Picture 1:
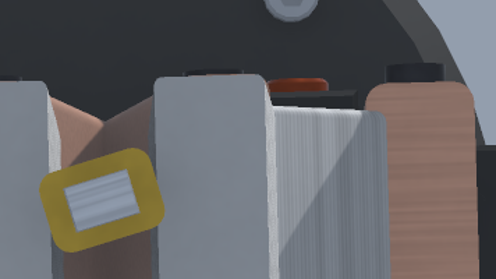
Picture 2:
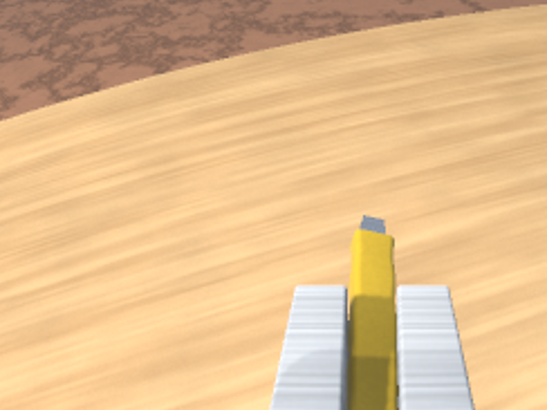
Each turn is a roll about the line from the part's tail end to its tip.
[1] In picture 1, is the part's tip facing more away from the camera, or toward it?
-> toward
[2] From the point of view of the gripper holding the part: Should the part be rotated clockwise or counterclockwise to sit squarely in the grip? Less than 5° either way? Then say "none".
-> counterclockwise
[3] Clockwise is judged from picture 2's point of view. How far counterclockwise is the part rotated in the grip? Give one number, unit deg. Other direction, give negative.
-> -16
